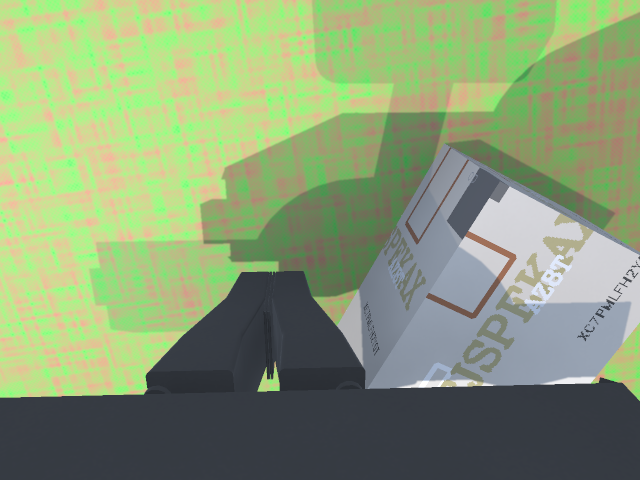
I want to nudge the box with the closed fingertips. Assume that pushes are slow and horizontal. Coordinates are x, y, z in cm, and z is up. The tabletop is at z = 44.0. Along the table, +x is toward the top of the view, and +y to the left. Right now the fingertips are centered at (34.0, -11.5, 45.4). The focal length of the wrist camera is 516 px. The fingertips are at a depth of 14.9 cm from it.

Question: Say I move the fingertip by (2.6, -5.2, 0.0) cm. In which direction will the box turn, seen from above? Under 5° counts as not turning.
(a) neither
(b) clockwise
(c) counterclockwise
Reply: b
